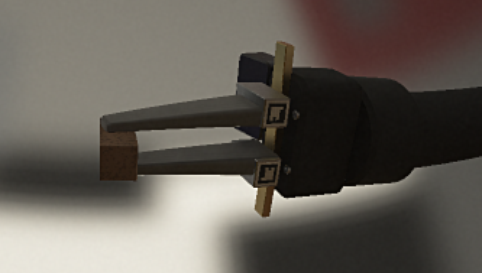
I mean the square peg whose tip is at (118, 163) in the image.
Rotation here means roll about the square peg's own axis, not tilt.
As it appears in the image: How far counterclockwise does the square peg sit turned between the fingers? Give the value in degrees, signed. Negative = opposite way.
-1
